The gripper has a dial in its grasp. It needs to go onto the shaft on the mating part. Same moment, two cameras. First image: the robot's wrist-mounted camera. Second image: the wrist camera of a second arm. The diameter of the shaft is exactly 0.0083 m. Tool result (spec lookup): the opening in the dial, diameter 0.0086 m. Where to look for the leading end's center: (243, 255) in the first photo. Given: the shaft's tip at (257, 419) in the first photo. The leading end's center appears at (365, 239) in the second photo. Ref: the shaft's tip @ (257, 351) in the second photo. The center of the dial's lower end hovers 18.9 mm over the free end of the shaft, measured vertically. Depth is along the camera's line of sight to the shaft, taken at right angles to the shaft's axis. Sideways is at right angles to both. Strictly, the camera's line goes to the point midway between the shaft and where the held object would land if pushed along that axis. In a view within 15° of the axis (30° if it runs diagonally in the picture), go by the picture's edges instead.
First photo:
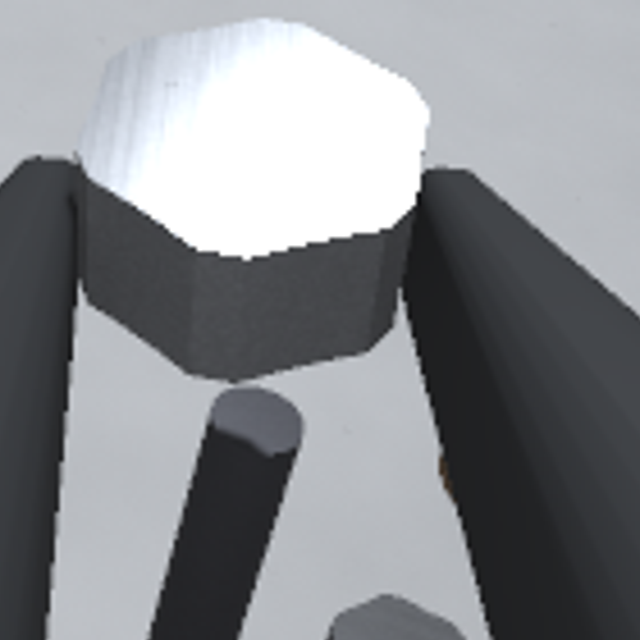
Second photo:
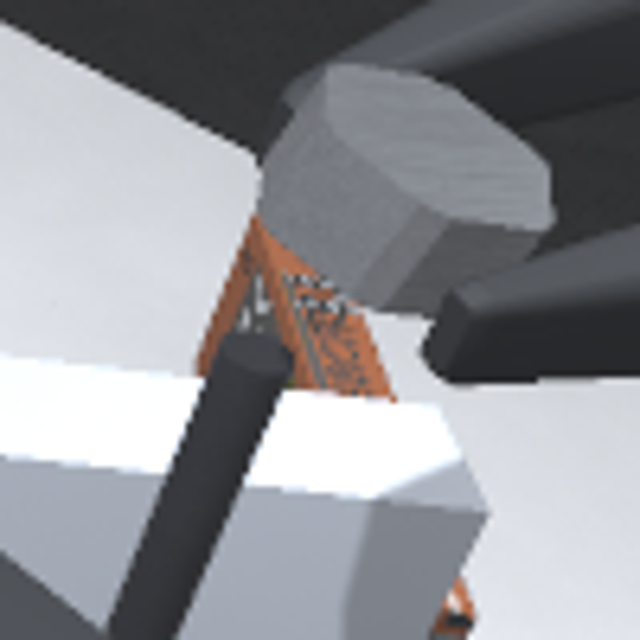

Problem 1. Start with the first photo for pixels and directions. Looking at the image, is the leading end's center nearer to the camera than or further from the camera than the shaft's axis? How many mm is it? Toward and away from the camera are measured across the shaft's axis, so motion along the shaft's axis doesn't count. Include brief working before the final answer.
The first photo: leading end at (243, 255), shaft at (257, 419)
The second photo: leading end at (365, 239), shaft at (257, 351)
Let g be the gap along the axis, d the offset away from the first photo's camera, and s the offset to the right in the first photo
s ≈ -4.8 mm
In the first photo it looks 11.8 mm out along the axis: 0.75 g + 0.66 d + 0.01 s = 11.8
In the second photo it looks 15.1 mm out along the axis: 0.85 g - 0.32 d + 0.42 s = 15.1
Solving: g = 18.8 mm, d = -3.5 mm
So: 3.5 mm nearer

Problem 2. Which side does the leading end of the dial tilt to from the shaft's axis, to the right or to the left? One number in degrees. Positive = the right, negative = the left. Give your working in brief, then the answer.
Leading end at (243, 255)
10 mm back along its center line: (252, 161)
If it were straight, that would be at (271, 152)
The difference has a component of 15.9 px to the left
At about 13.25 px/mm, that's 15.9 / 13.25 = 1.2 mm
Its top leans asin(1.2 / 10) = 7° that way, so its leading end points to the right
So: +7

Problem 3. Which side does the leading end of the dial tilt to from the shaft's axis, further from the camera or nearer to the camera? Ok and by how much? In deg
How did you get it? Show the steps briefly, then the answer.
If it were straight, the dial would be seen about 54° from end-on
It's seen about 45° from end-on
Its top leans 54 - 45 = 9° nearer to the camera, so its leading end points further from the camera
So: 9 deg further

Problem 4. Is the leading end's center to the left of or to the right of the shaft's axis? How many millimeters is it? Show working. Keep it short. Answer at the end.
Leading end at (243, 255), shaft at (257, 419)
Gap along the axis ≈ 18.9 mm
Pushed straight on, it lands at (196, 429)
Its miss has a component of 56.0 px to the left
Scale that way ≈ 11.72 px/mm
Offset = 56.0 / 11.72 = 4.8 mm
So: 4.8 mm left
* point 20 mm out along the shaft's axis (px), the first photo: (311, 236)
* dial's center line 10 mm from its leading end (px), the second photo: (419, 168)
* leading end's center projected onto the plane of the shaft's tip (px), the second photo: (305, 377)
